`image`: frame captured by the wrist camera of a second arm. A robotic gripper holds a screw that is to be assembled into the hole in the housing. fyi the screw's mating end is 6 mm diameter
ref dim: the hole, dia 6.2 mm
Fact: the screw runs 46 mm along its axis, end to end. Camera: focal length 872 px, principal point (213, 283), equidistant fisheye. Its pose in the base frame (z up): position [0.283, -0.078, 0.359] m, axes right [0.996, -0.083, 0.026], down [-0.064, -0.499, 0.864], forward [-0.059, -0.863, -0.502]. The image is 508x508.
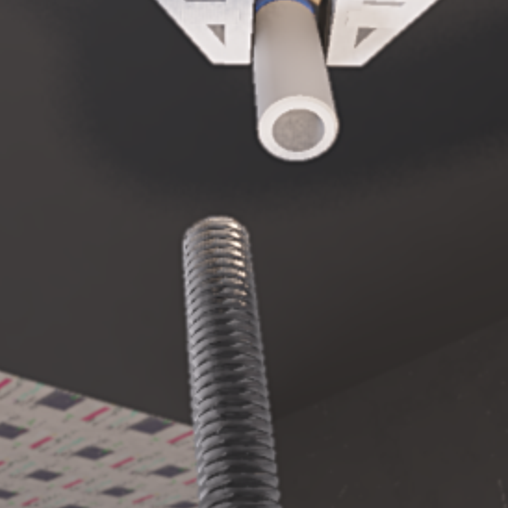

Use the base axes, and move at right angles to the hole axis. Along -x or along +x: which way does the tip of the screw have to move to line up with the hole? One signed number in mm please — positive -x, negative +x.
-9

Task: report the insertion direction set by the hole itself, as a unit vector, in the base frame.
[0.00, -0.25, -0.97]

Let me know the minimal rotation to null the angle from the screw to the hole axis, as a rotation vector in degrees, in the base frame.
[-4, -3, 1]

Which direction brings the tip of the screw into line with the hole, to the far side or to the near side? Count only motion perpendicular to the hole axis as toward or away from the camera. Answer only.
Far side

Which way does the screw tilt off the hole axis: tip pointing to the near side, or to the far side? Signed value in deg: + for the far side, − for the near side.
-4

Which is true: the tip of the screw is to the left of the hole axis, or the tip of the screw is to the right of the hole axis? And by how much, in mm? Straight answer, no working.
9 mm left

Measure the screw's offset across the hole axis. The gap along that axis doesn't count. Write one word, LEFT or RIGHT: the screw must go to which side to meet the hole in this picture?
RIGHT

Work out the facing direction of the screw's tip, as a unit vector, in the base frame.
[-0.05, -0.19, -0.98]

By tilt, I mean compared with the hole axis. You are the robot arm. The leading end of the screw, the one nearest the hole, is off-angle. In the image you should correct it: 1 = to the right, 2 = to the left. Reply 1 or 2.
1

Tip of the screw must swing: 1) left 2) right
2

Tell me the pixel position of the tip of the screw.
(215, 238)

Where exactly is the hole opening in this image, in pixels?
(298, 130)

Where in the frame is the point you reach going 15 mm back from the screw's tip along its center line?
(227, 375)

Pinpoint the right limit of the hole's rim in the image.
(325, 128)

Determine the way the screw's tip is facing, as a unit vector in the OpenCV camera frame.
[-0.06, -0.75, 0.66]

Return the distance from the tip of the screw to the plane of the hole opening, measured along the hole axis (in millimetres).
24

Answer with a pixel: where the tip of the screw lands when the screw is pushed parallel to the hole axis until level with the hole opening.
(214, 92)

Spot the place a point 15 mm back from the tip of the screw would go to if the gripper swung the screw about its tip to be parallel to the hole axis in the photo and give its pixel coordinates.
(216, 368)
